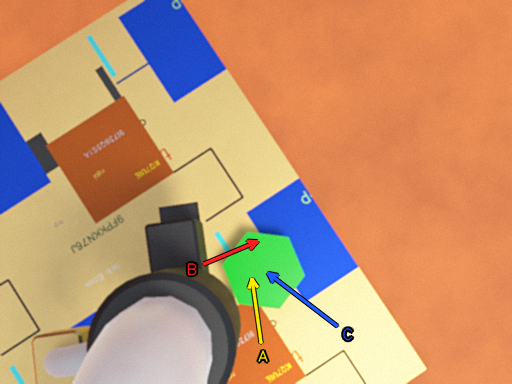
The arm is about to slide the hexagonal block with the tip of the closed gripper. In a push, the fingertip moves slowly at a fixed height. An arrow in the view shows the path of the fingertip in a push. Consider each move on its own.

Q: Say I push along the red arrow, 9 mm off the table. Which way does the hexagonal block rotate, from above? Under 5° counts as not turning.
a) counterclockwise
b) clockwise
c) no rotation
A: b

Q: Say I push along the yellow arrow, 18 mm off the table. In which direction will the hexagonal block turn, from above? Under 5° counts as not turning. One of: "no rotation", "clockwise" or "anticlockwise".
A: clockwise
